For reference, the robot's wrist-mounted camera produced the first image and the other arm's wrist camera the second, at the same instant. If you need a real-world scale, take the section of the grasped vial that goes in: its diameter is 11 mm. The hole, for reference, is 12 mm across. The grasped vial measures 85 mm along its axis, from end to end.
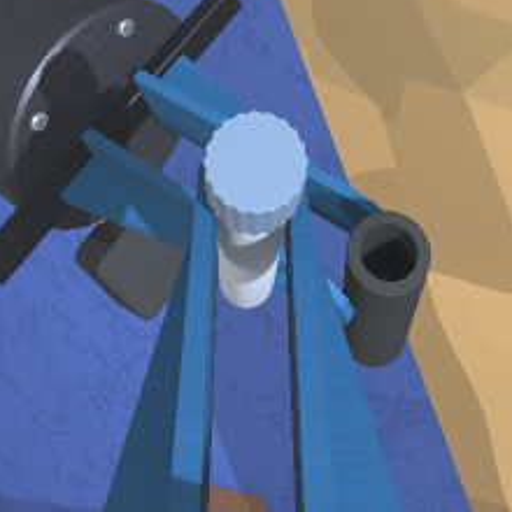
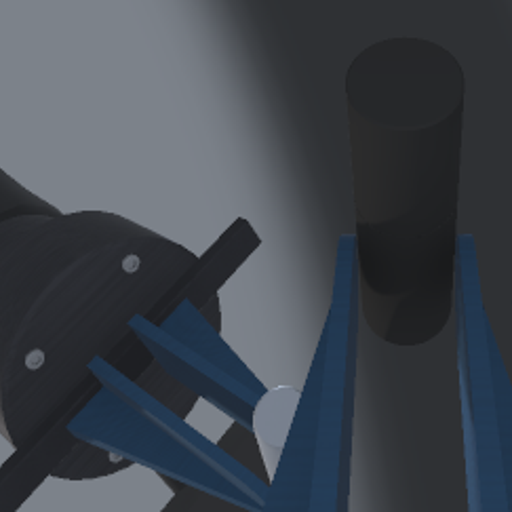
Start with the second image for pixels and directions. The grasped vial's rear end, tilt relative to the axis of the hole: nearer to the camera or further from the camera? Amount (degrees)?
further, 6°

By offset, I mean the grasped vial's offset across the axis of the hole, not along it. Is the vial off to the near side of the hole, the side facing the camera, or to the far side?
near

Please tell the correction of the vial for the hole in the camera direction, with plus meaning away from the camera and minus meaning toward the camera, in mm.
+16.2 mm
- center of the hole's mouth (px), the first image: [388, 252]
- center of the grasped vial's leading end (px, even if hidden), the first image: [246, 279]
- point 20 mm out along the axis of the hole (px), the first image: [395, 220]
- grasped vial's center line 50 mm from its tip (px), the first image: [251, 222]
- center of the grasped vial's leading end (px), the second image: [282, 416]
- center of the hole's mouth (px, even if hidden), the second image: [406, 302]
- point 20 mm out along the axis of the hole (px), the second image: [407, 348]
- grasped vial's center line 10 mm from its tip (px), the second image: [285, 431]
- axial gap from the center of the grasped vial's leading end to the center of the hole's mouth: 0.0037 m
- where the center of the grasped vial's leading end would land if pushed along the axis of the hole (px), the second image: [280, 408]
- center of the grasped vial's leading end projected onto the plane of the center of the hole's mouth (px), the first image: [247, 285]

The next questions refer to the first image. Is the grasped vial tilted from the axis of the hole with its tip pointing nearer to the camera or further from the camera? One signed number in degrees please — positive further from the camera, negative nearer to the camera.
5

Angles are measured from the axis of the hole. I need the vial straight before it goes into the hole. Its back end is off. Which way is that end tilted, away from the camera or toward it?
Toward the camera.
